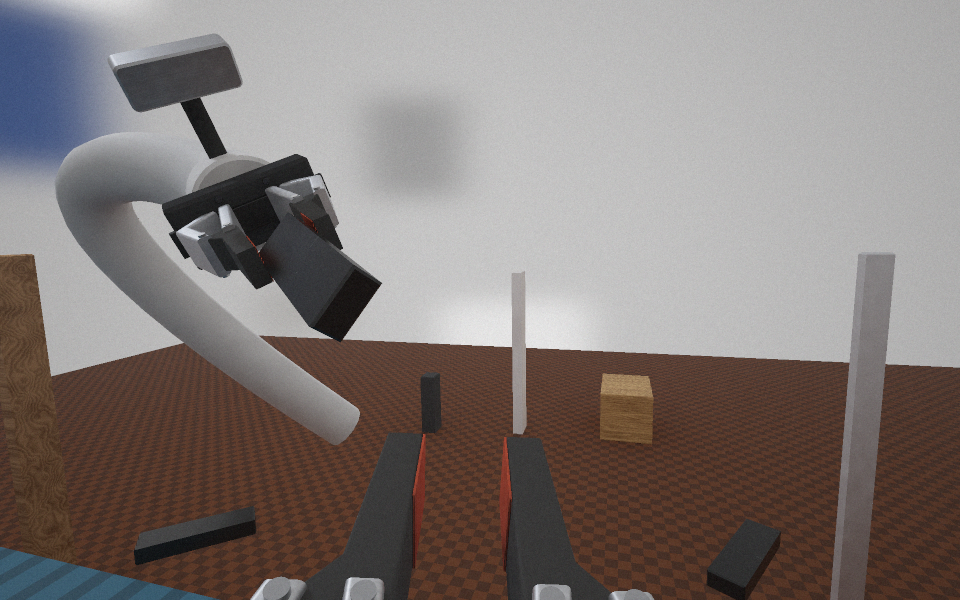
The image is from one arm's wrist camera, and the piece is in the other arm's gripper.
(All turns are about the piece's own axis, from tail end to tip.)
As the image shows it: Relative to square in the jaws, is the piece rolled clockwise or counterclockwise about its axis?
Counterclockwise
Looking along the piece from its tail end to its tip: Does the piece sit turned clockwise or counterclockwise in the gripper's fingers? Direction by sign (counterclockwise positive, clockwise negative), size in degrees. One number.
-31
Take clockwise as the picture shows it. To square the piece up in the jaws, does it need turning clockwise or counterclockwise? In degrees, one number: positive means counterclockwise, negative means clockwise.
-31
